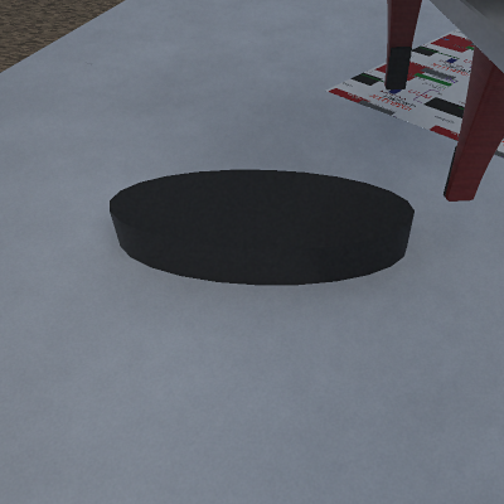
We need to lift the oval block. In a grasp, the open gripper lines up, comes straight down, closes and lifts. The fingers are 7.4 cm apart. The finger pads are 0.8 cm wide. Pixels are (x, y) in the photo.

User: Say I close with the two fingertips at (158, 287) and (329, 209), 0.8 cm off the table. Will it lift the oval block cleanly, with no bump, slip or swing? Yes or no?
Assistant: No
